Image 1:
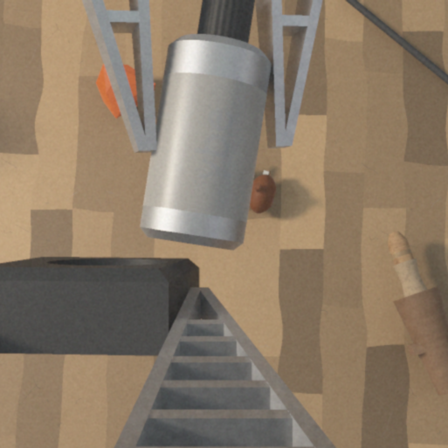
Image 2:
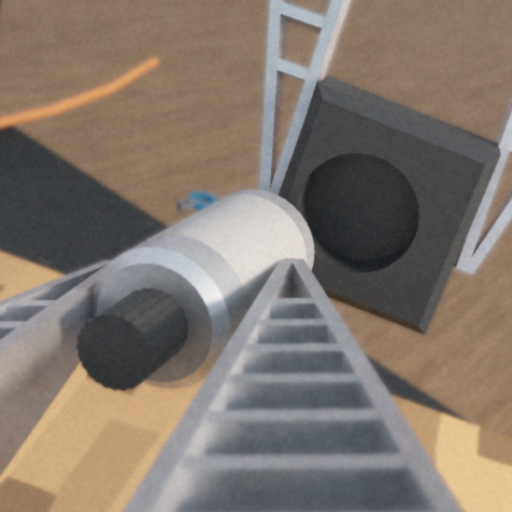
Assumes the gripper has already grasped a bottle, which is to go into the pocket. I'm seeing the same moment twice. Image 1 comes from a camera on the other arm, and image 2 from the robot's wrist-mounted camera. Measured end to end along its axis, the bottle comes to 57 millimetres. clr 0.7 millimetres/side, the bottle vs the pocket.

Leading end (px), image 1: (190, 243)
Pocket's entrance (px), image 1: (108, 261)
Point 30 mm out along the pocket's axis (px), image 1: (107, 120)
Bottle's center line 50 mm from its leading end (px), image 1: (224, 27)
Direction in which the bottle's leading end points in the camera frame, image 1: [-0.15, 0.99, 0.00]
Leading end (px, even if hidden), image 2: (261, 244)
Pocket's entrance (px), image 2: (357, 214)
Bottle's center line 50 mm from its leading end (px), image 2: (138, 334)
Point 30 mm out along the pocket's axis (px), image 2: (335, 257)
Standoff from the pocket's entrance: 4 mm
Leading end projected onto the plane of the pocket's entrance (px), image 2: (265, 239)
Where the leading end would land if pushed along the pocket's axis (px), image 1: (190, 259)

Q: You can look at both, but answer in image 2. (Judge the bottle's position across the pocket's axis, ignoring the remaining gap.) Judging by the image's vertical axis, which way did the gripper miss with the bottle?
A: Down

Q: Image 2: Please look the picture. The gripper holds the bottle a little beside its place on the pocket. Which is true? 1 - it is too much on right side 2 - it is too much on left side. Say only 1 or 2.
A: 2

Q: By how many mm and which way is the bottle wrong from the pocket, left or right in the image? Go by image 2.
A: 19 mm left

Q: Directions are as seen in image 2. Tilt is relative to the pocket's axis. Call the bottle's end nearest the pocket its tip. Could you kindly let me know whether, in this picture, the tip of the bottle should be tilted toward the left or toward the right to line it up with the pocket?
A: The tip should be tilted toward the left.

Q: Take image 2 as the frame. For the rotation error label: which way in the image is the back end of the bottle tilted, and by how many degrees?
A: Left, 9°

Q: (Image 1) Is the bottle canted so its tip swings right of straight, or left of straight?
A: Left

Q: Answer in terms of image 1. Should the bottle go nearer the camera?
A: Yes

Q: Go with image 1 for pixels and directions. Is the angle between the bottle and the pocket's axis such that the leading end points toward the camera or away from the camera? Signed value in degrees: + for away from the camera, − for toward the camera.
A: -1
